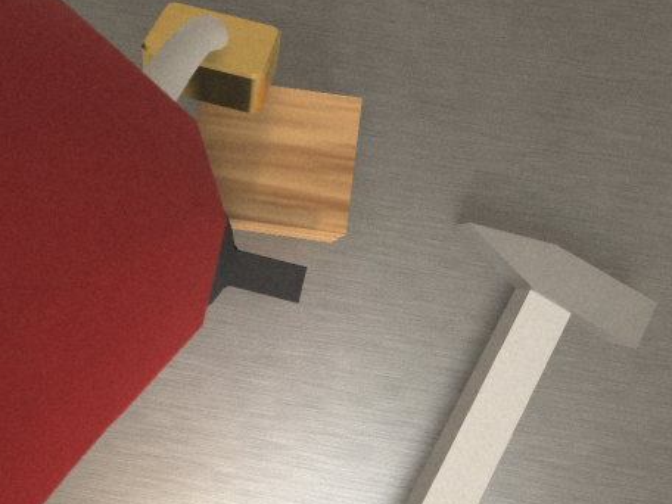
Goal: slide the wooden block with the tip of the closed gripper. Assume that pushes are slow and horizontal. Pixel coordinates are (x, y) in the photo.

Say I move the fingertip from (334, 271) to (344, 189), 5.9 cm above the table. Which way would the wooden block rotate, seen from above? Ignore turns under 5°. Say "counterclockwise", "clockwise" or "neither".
counterclockwise
